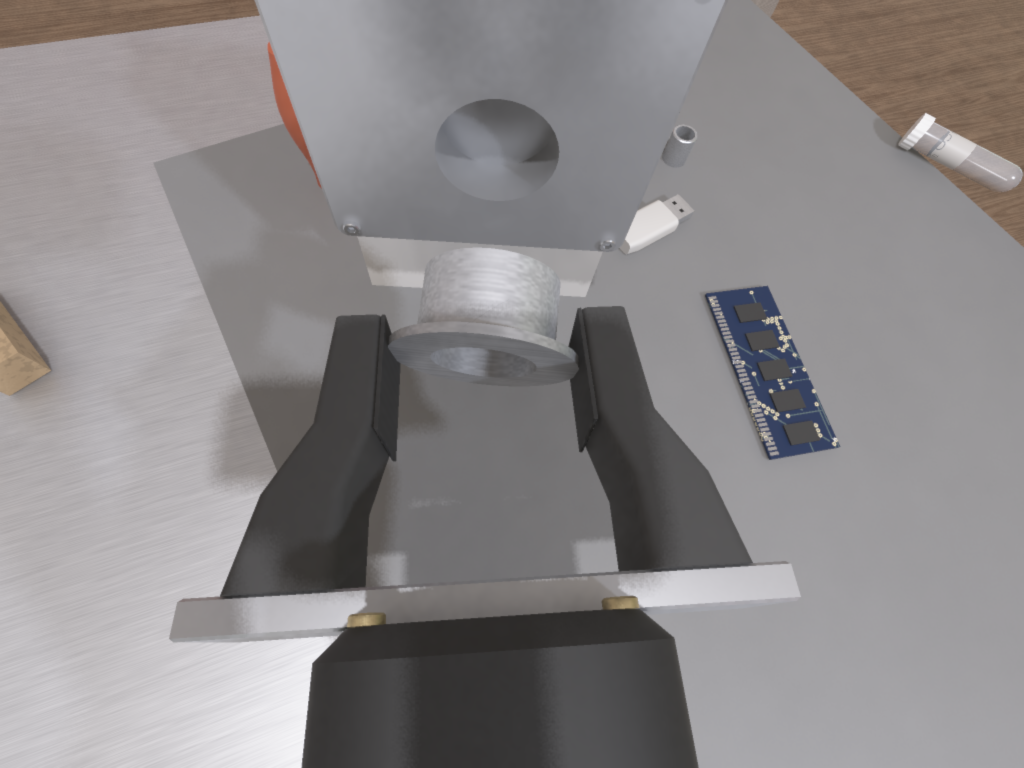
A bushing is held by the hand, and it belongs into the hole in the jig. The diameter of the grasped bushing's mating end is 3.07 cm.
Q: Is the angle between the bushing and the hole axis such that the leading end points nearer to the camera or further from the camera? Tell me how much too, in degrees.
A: 11 deg nearer
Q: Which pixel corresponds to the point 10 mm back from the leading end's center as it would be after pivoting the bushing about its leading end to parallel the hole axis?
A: [491, 319]
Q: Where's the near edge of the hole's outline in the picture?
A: [499, 99]
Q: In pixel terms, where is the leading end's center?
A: [493, 281]
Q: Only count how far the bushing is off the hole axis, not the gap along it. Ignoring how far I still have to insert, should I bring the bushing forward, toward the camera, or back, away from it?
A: I should bring it forward.
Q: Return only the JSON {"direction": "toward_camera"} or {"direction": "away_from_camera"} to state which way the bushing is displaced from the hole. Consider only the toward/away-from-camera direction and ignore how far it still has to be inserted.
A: {"direction": "away_from_camera"}
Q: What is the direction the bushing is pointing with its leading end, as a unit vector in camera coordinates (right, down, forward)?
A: [0.10, -0.97, 0.22]
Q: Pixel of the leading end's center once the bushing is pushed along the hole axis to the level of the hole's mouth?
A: [497, 160]
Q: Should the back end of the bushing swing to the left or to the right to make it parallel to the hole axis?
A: Right
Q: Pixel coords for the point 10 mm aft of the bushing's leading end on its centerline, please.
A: [488, 322]
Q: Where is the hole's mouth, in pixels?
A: [497, 155]
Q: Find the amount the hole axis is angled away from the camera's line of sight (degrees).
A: 42
